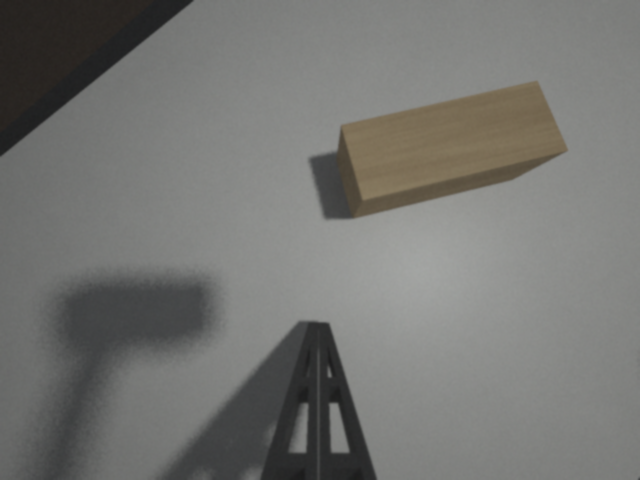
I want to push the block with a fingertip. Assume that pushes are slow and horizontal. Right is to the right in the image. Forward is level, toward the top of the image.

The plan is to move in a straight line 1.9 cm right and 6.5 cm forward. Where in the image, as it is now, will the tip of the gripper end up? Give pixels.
(358, 186)

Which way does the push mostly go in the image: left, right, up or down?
up

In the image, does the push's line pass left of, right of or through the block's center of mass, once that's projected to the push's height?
Left of it

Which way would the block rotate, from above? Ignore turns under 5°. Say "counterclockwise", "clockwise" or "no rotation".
clockwise
